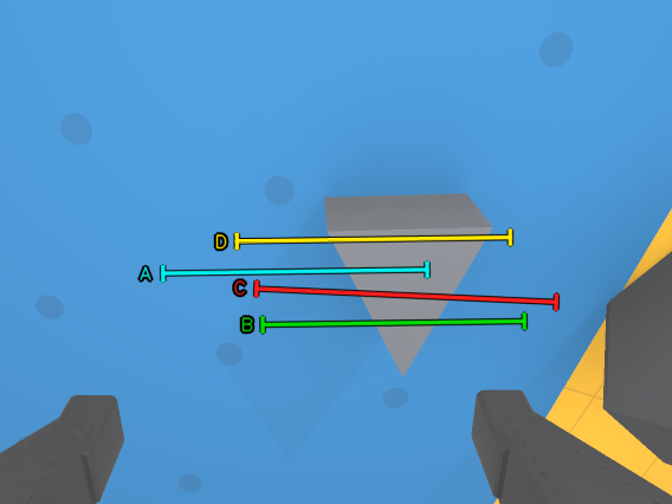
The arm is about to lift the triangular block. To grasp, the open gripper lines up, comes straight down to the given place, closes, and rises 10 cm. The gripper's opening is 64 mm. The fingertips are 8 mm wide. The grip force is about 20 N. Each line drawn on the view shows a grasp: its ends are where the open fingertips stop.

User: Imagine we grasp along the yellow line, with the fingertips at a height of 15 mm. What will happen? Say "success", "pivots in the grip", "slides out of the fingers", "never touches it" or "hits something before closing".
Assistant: success
